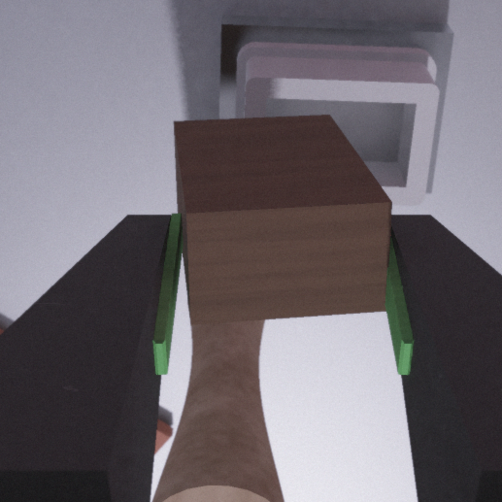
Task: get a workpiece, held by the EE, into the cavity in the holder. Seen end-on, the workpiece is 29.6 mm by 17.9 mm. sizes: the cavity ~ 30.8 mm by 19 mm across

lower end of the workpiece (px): [252, 162]
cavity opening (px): [338, 143]
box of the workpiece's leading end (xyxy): [173, 114, 329, 209]
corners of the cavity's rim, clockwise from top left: [266, 98], [416, 103], [406, 187], [262, 182]
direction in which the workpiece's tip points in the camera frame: [-0.13, -0.37, 0.92]

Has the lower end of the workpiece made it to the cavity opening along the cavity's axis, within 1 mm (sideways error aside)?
no
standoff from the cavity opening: 16 mm
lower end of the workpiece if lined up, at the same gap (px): [344, 175]
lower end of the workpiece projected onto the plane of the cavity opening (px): [252, 132]

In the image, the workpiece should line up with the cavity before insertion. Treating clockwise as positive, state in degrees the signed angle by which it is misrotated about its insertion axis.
-2.3°

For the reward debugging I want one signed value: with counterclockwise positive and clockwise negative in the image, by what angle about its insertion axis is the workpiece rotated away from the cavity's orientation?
2.3°

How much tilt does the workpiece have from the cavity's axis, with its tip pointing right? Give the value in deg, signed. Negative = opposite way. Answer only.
-7.5

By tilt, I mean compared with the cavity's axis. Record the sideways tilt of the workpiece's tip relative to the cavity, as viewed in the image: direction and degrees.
Left, 7.5°

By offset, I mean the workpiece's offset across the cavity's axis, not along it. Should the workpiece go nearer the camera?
No

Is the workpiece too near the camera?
Yes

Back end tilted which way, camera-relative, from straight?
Toward the camera.

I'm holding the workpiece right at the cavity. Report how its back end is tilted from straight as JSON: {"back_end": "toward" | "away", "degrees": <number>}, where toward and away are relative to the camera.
{"back_end": "toward", "degrees": 3.6}
